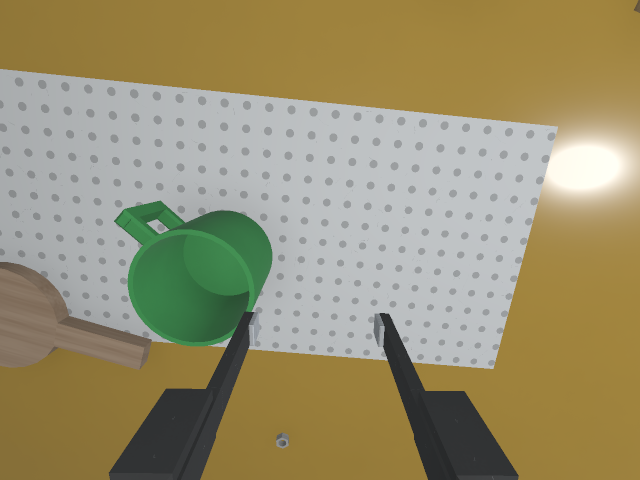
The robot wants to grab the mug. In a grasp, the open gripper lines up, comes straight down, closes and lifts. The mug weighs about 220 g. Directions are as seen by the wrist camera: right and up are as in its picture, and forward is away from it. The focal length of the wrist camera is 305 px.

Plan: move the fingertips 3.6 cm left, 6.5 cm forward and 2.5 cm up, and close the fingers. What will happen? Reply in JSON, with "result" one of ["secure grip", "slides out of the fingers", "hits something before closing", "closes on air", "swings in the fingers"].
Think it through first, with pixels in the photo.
Open fingertips: [228, 264] and [310, 265]
Their height above the table: 5.7 cm
Way in: clear.
The fingers overlap it by 2.5 cm from their tips.
Width at the pads: 0.5 cm
Once gripped, the pads press on it head-on.
Weight: about 220 g
Center of mass: [209, 262], 4.4 cm horizontally from the middle of where it's gripped
The pads can hold that.
Answer: {"result": "secure grip"}

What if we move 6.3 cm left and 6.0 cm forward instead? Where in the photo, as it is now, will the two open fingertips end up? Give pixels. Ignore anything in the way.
[188, 299] and [272, 300]

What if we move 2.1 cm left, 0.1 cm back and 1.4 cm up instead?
[219, 295] and [335, 296]
